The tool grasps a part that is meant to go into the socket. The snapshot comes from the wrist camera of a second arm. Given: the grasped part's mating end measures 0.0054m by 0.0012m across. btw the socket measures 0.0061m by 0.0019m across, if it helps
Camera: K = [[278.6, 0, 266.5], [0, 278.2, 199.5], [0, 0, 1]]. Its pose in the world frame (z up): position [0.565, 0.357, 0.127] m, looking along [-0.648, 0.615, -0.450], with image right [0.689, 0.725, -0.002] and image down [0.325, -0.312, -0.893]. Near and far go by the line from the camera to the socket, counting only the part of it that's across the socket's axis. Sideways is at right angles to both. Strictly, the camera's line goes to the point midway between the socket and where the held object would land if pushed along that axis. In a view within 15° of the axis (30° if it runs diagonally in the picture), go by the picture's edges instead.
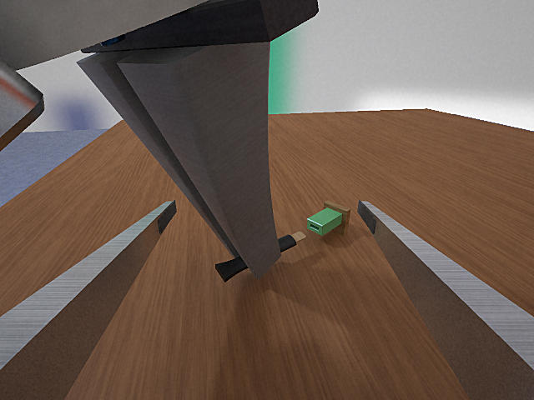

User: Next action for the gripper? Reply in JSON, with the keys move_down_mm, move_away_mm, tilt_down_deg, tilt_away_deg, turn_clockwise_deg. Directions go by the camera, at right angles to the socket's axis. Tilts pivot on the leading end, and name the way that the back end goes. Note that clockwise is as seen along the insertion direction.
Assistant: {"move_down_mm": -0.3, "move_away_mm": 1.6, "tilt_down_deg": 5, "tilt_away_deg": -5, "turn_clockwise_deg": -13}

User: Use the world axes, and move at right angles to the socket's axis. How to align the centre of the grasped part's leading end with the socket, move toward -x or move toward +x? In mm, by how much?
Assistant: 1 mm -x

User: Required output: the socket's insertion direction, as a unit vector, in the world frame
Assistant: [0.00, 1.00, 0.00]

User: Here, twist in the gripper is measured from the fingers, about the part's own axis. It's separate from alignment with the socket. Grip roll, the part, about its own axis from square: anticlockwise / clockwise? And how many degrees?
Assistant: Hard to tell from this view: somewhere between 17° clockwise and 20° anticlockwise. I'd look again from closer, or from another side.

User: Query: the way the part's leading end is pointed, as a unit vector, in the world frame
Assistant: [0.12, 0.99, 0.00]

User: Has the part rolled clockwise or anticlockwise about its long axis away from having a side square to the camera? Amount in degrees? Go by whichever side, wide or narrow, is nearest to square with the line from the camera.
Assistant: Unclear from this view: probably between 1° anticlockwise and 38° anticlockwise. I'd look again from closer, or from another side.

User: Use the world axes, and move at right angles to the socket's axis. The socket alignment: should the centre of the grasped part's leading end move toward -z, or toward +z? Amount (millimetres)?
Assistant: 1 mm -z

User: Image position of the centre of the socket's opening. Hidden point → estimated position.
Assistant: [314, 227]

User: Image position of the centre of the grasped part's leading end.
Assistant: [303, 234]

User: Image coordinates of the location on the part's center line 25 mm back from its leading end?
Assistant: [268, 250]

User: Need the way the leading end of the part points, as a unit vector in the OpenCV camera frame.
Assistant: [0.80, -0.27, 0.53]

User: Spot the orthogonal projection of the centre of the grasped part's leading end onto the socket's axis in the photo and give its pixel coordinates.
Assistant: [301, 234]

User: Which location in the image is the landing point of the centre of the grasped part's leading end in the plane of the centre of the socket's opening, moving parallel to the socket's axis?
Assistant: [316, 226]

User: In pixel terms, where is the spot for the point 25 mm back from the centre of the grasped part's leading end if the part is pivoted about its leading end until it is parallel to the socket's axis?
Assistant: [271, 253]
